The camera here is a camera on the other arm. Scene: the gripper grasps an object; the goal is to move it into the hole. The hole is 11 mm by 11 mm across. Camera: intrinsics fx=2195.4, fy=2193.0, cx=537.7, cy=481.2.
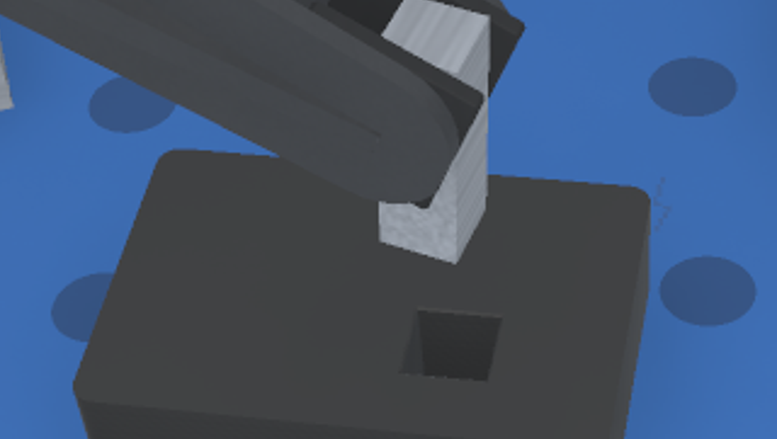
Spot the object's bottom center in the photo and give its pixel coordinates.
(433, 224)
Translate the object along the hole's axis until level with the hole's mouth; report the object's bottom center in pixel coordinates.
(446, 354)
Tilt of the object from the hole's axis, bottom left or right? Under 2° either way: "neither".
left
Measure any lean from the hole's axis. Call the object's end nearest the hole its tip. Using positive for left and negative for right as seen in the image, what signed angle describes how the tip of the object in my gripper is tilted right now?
4°
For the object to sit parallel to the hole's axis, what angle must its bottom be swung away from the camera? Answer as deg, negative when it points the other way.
-2
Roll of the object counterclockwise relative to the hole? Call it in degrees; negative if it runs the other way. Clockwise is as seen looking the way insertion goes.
-11
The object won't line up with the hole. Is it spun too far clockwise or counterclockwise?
It's spun 11° too far clockwise.
